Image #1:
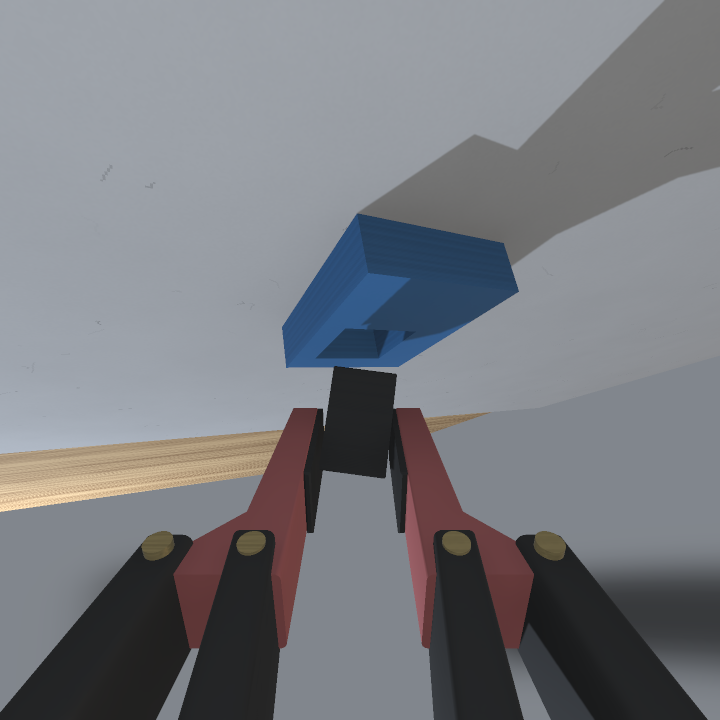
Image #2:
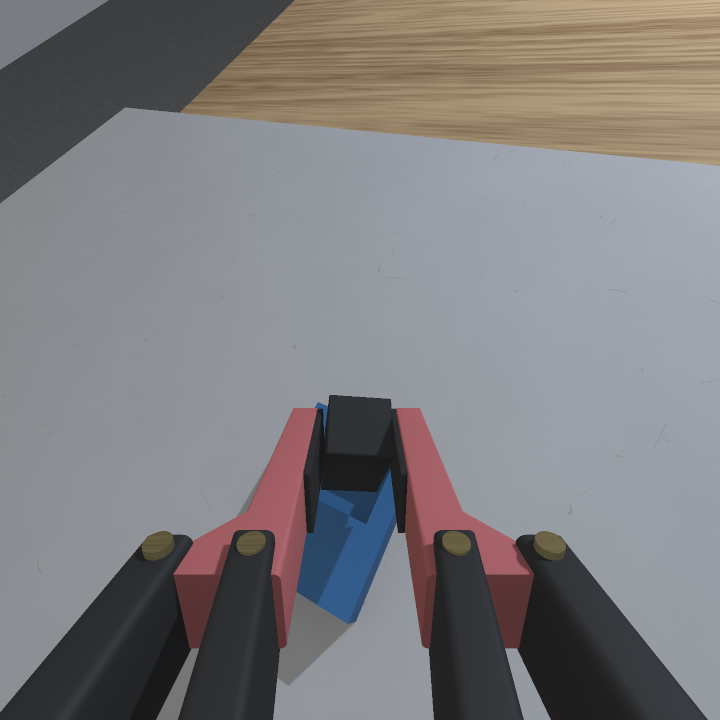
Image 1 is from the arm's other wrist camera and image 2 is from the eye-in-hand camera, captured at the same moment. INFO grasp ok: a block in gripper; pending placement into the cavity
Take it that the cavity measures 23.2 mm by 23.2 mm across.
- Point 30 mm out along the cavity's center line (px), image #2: (332, 448)
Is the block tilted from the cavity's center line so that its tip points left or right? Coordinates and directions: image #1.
Right
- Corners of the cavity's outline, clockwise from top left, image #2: (337, 435), (394, 459), (366, 524), (306, 493)
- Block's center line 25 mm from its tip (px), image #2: (359, 430)
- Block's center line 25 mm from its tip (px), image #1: (354, 459)
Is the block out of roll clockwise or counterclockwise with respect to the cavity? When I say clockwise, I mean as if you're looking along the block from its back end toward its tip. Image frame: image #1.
Counterclockwise
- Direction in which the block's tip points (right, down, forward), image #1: [0.13, -0.97, 0.22]
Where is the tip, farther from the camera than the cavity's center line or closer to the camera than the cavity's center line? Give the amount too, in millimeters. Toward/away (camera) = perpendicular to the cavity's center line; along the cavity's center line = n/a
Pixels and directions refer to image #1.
Farther, 1.6 mm
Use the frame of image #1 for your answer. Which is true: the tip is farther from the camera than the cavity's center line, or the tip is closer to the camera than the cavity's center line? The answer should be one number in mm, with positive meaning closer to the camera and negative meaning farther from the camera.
-1.6
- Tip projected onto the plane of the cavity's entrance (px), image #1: (360, 347)
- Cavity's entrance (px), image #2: (350, 476)
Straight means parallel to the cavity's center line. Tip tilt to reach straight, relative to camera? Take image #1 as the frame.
4° away from the camera.
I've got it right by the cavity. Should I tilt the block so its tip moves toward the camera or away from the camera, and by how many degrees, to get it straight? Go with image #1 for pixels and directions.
Tip away from the camera, 4°
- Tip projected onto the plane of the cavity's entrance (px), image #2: (354, 471)
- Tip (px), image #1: (365, 375)
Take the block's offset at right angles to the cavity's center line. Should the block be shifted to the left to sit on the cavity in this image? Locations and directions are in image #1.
No
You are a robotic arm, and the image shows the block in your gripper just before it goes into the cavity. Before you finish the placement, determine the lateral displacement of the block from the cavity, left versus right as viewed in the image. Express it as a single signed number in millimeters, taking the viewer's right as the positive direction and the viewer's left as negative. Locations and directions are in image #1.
-1.2 mm
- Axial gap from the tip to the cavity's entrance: 9.0 mm
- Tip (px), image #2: (349, 464)
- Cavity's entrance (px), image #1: (363, 345)
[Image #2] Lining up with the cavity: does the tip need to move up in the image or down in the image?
Down
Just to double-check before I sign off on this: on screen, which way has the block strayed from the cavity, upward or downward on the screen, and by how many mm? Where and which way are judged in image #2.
Upward, 1.7 mm
